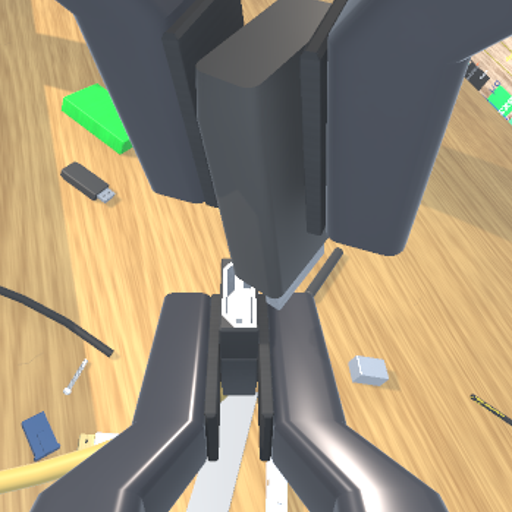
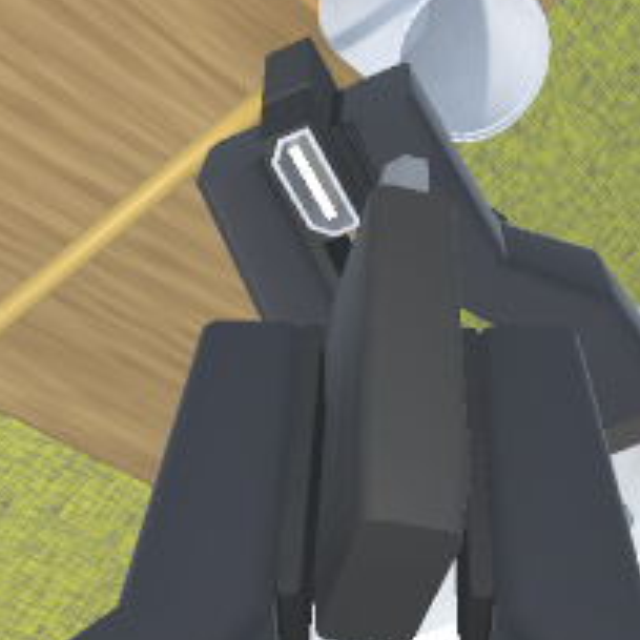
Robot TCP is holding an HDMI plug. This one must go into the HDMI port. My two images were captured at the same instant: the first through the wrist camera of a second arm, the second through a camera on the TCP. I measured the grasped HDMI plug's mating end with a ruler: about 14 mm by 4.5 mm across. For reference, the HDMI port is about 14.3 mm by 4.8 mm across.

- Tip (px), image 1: x=292, y=275
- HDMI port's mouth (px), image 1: x=239, y=290
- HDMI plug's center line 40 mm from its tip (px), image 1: x=276, y=94
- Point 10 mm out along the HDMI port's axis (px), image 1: x=239, y=257
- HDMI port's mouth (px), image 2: x=313, y=186
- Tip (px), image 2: x=392, y=200
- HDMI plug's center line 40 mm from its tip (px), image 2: x=387, y=503
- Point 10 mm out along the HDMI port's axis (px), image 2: x=313, y=233
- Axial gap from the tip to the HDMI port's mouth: 7.1 mm
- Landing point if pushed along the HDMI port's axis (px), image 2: x=388, y=168
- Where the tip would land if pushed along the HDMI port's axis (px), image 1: x=289, y=298
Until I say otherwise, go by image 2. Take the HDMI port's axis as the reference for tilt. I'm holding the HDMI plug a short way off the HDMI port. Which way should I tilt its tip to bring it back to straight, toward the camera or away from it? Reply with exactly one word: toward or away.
away
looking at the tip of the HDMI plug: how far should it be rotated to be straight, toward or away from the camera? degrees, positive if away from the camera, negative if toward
+7°
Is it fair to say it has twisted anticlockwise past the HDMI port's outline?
No
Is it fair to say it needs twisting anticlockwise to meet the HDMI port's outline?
Yes
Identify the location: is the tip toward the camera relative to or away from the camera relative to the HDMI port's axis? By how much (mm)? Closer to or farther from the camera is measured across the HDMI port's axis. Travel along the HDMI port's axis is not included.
Toward, 1.9 mm
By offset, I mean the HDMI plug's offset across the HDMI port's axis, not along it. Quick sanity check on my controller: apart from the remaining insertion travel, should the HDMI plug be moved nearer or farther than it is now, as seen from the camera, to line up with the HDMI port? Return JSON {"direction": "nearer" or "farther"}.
{"direction": "farther"}
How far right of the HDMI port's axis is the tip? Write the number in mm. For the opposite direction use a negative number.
9.4
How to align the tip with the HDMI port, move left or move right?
Left
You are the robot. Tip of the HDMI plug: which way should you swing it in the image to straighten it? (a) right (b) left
b
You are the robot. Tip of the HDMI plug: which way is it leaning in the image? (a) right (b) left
a
